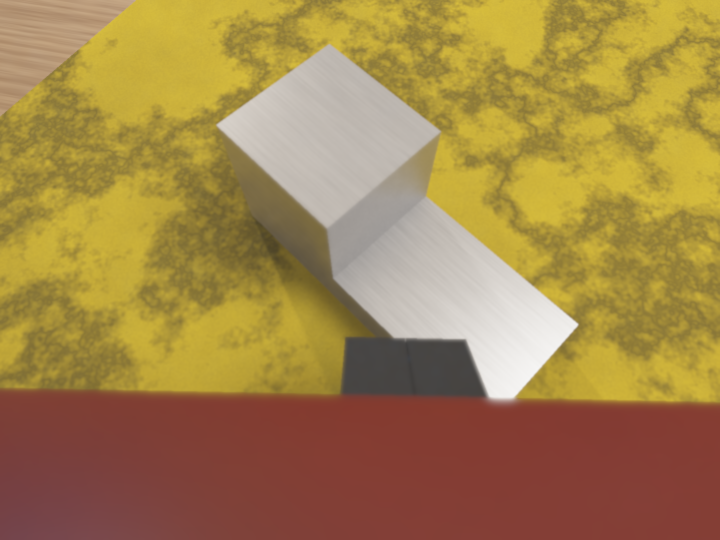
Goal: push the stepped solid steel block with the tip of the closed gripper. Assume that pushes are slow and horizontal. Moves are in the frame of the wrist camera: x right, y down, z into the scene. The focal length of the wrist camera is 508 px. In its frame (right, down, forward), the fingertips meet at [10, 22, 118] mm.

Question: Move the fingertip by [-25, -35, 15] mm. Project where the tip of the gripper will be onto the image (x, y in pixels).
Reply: [303, 220]

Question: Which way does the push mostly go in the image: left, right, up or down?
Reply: up

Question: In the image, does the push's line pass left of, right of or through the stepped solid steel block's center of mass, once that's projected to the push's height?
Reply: Left of it

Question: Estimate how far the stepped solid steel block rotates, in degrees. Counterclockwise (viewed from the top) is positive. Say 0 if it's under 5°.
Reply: -16

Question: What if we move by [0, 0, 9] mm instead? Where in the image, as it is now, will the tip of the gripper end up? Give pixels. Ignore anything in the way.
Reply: [401, 356]

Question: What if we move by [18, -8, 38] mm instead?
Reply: [451, 315]
